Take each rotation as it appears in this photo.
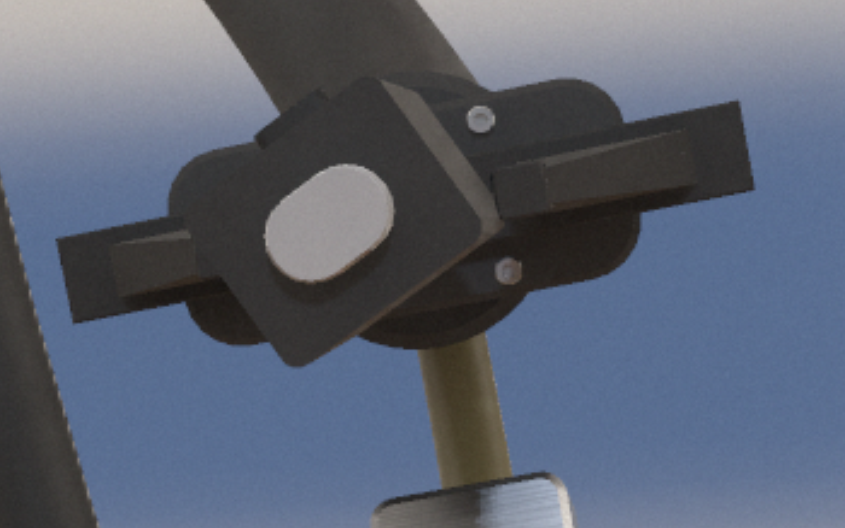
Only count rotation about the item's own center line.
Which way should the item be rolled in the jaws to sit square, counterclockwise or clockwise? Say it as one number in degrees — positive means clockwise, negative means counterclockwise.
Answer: 25
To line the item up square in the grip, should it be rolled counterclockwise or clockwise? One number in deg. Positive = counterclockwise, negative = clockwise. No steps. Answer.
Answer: -25
